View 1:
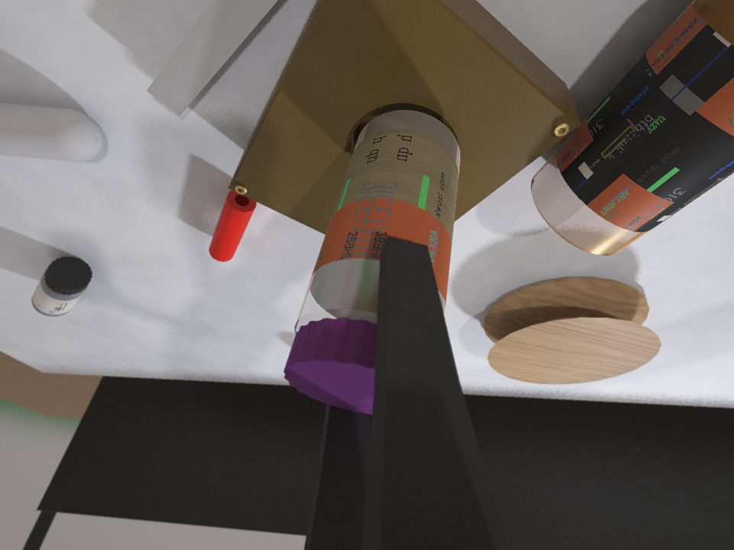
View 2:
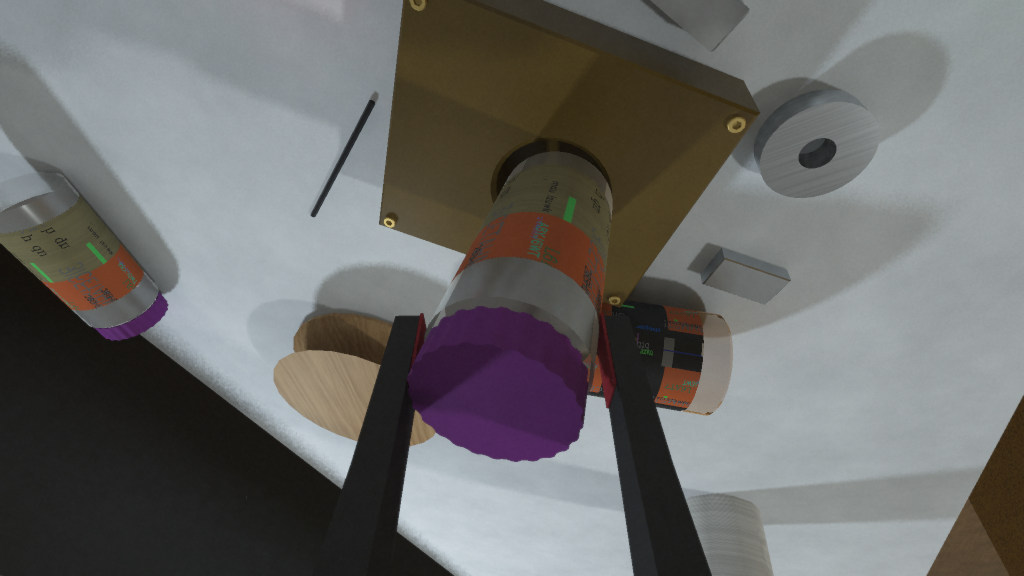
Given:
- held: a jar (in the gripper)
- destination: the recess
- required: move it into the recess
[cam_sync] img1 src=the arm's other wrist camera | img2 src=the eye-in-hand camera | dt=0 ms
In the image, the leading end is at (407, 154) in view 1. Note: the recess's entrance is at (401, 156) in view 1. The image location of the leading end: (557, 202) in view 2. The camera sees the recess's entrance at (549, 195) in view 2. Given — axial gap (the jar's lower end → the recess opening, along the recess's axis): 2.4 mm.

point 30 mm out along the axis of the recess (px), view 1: (398, 204)
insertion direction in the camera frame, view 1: [0.08, -0.81, 0.58]
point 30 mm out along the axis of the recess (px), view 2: (540, 239)
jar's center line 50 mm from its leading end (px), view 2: (535, 273)
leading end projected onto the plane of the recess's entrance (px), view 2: (557, 199)
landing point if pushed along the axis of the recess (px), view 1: (407, 151)
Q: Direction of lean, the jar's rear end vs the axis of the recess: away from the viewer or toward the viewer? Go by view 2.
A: toward
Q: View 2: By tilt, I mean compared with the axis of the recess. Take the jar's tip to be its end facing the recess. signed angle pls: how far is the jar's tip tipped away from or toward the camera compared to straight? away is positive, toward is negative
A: +5°
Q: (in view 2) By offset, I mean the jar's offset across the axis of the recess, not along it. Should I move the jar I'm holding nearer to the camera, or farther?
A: I should move it nearer.
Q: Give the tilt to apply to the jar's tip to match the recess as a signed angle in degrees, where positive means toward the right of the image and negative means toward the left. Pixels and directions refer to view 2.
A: -3°
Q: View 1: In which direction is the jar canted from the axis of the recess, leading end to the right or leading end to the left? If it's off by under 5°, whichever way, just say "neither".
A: right
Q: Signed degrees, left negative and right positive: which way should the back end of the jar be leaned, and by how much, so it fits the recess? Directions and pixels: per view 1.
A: +6°
